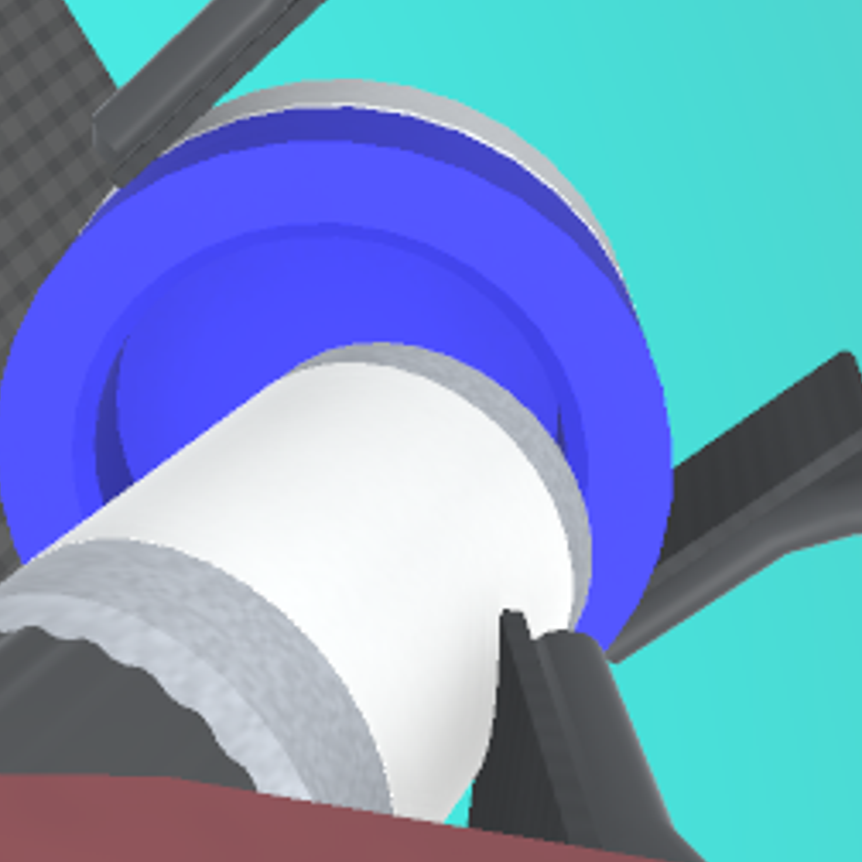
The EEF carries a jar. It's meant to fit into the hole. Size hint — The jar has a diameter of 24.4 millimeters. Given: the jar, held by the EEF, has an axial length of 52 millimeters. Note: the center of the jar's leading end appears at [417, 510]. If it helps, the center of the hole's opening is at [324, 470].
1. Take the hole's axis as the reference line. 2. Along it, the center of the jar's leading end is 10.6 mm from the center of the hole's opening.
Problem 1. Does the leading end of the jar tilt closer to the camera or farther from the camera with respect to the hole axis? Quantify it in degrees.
2.7° closer

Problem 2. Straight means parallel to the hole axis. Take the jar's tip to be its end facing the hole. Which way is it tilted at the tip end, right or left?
right

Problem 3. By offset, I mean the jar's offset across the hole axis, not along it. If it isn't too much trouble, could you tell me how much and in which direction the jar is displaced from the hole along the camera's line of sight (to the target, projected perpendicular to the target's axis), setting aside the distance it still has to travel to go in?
2.6 mm toward the camera

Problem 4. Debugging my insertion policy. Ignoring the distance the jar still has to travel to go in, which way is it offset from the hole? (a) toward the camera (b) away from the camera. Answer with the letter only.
a
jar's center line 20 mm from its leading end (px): [277, 653]
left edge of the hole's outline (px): [91, 445]
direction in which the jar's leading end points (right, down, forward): [0.51, -0.26, 0.82]
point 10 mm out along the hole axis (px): [314, 531]
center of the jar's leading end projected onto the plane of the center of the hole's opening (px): [419, 446]
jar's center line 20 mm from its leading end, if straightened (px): [414, 670]
